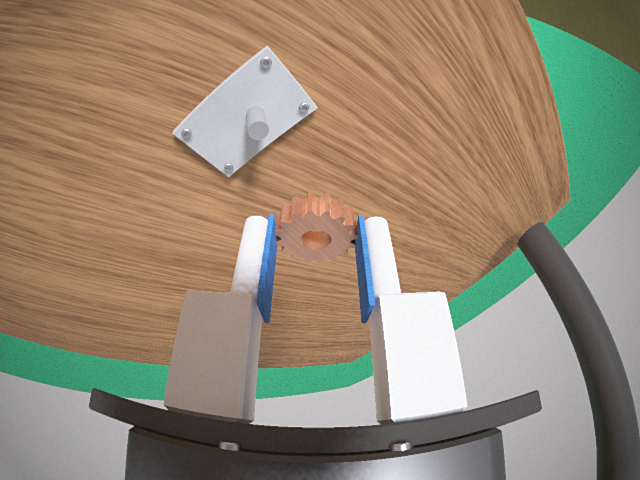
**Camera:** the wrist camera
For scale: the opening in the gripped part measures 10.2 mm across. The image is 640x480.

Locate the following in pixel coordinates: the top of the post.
[258, 130]
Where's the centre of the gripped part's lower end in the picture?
[316, 222]
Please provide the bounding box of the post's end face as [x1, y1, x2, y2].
[247, 121, 269, 140]
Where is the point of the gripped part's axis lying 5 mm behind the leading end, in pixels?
[316, 233]
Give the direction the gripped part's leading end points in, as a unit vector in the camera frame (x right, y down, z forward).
[0.00, -0.78, 0.63]
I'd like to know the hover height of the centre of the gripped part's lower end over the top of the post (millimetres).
51 mm
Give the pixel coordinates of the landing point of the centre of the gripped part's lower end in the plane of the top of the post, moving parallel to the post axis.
[289, 146]
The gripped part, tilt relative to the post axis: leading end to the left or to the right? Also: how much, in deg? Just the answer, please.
Right, 15°
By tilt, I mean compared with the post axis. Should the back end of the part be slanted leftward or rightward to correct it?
It should be slanted rightward.
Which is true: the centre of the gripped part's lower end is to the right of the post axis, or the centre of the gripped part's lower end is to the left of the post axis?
Right
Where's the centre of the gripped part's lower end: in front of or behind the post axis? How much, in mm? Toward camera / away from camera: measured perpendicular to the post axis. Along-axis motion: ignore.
Behind, 13 mm
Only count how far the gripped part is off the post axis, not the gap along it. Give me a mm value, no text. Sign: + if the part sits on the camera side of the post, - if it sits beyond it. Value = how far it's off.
-13
